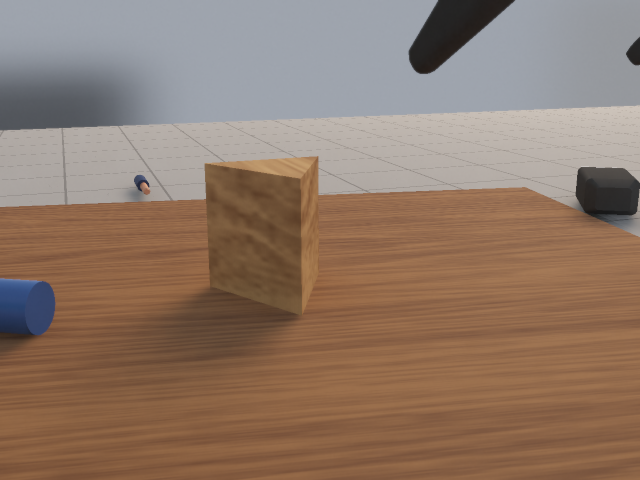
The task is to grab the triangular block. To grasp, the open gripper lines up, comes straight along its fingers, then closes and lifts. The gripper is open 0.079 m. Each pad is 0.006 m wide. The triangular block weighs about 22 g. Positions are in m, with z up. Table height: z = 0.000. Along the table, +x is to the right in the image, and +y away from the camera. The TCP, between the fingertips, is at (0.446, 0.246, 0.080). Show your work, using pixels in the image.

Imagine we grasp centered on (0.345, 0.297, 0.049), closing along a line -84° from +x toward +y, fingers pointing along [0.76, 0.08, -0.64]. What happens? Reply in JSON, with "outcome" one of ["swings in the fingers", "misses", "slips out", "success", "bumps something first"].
Open fingertips: (187, 141) and (167, 178)
Their height above the table: 0.049 m
Way in: clear.
Between the pads: nothing. They close 0.009 m short of it.
Answer: {"outcome": "misses"}
